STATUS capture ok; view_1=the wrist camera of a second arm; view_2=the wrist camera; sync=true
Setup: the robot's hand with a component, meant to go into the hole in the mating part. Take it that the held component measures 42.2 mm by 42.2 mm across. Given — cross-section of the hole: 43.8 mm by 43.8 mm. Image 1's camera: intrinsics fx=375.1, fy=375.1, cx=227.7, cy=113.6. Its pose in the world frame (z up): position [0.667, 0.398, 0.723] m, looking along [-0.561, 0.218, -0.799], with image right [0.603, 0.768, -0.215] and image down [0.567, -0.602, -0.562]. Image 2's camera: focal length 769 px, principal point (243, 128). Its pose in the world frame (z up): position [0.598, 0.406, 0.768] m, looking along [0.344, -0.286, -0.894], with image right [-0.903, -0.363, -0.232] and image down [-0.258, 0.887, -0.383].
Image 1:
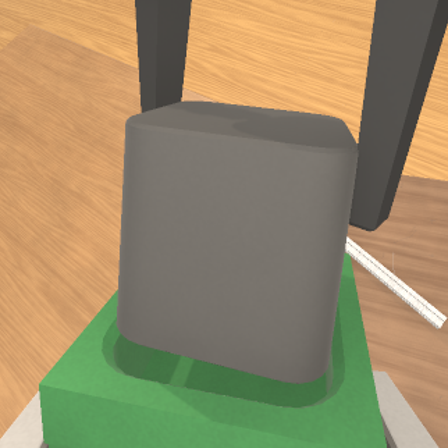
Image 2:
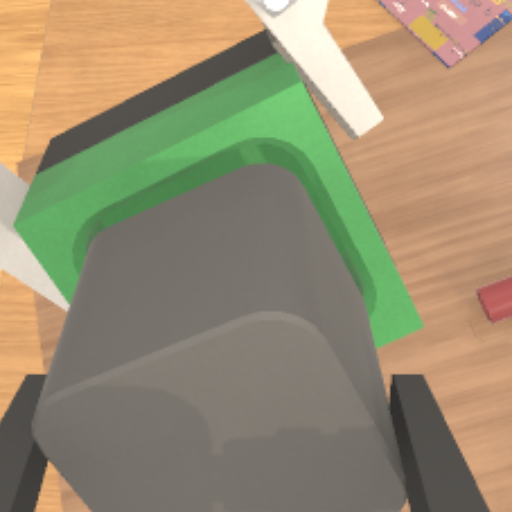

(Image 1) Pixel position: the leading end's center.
(232, 294)
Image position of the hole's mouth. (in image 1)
(232, 302)
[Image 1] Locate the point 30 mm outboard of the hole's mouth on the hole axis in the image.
(232, 178)
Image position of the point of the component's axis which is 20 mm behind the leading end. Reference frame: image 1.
(240, 212)
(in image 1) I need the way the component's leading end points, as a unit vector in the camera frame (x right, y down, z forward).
[-0.09, 0.98, 0.15]
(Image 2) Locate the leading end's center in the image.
(229, 284)
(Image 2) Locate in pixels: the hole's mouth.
(228, 278)
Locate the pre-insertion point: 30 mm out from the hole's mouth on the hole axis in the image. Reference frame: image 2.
(239, 386)
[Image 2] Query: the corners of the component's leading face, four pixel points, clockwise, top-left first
(76, 243), (281, 151), (373, 324), (184, 398)
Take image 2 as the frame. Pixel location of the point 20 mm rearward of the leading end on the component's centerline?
(227, 358)
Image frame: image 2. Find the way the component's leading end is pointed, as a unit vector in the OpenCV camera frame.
[0.00, -0.41, 0.91]
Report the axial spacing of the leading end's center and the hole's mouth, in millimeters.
2.1
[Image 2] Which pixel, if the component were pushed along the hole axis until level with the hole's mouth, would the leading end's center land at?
(228, 278)
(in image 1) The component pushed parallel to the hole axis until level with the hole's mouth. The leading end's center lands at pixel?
(232, 303)
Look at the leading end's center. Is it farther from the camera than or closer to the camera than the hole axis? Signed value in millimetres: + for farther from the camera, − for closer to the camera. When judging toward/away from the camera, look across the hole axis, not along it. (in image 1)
-0.1
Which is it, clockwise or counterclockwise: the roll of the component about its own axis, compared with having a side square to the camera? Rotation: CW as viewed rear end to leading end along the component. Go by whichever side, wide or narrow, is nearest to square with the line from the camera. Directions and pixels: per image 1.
clockwise
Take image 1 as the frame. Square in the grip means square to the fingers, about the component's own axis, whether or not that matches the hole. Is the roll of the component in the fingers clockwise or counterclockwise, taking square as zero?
counterclockwise
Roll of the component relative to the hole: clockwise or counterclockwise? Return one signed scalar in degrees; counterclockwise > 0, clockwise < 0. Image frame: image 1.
0.0
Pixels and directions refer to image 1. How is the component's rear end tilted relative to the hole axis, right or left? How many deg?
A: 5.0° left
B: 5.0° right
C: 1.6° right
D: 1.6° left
B
